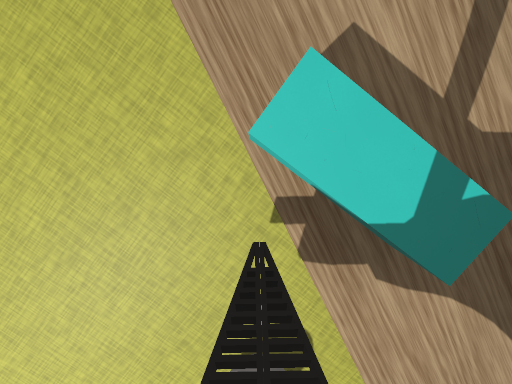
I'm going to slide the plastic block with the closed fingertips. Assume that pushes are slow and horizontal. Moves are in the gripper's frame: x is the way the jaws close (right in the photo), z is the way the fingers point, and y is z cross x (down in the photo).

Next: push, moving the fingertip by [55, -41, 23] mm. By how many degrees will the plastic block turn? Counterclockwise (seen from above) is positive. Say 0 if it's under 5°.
-17

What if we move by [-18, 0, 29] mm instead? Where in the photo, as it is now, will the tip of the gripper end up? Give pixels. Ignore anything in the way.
[228, 209]

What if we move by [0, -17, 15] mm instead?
[258, 203]
